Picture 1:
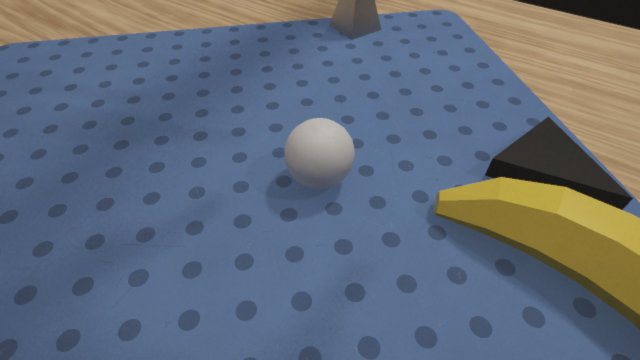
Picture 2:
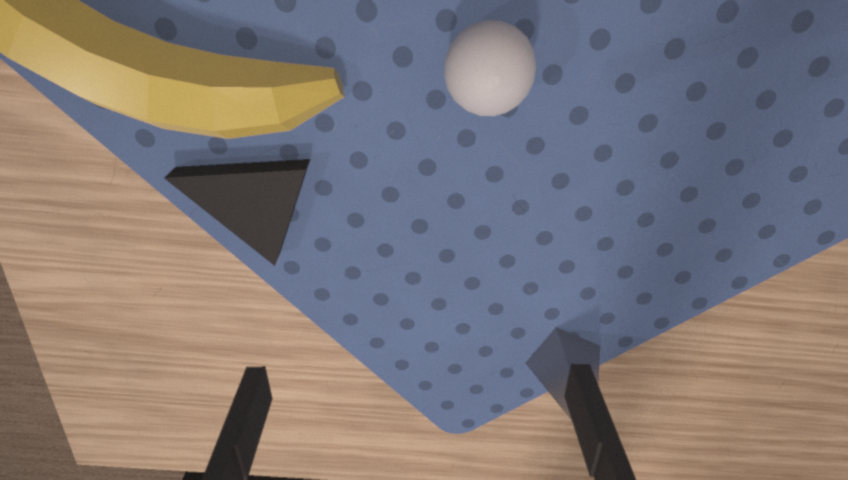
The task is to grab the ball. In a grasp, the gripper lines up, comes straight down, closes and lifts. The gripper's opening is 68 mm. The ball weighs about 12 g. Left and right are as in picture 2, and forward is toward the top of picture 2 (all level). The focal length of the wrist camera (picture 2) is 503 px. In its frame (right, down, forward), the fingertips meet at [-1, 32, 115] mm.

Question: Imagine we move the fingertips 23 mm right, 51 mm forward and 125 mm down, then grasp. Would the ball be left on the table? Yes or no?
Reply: No

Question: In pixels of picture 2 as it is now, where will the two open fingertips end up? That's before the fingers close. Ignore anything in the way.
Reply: [387, 44] and [562, 44]

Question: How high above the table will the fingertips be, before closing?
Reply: 4 mm
